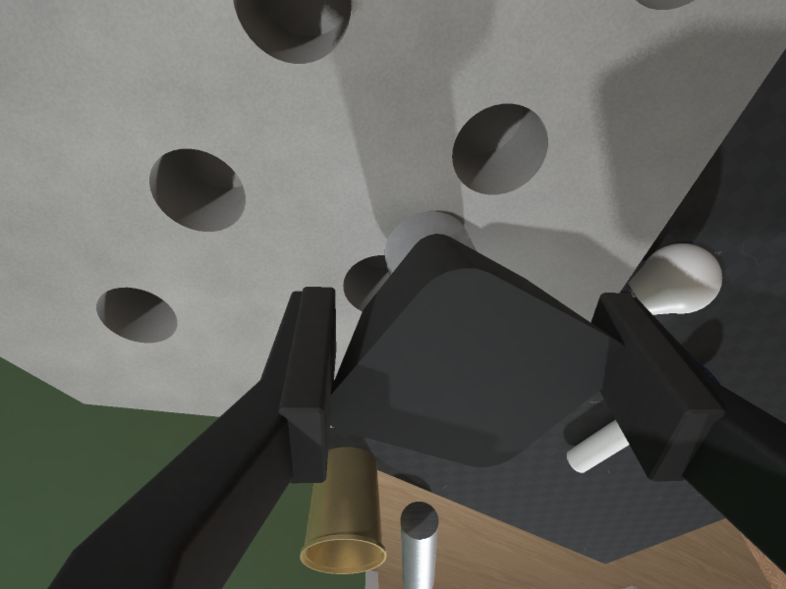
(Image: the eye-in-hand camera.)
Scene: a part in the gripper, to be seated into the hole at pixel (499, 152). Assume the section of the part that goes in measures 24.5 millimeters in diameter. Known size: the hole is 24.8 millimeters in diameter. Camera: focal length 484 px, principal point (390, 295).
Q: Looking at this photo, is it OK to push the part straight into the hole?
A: No. Tilt the part's back end 6° left, pivoting on its tip. Shift the part 26.1 mm right and 19.7 mm to the near side. Then push it straight in.
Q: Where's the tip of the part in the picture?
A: (426, 247)
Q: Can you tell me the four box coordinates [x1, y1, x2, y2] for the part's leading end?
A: [386, 211, 465, 278]
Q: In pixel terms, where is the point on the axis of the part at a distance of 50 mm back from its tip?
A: (474, 378)
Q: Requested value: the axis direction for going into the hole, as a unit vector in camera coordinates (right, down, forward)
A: [-0.04, -0.65, 0.76]
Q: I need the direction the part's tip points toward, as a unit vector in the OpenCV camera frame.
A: [-0.15, -0.63, 0.76]
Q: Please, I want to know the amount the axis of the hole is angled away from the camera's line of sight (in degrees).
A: 28°
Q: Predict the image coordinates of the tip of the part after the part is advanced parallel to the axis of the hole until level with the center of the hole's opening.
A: (425, 241)
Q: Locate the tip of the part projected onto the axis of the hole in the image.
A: (502, 157)
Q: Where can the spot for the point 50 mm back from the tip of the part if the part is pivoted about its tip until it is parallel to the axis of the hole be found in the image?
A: (447, 382)
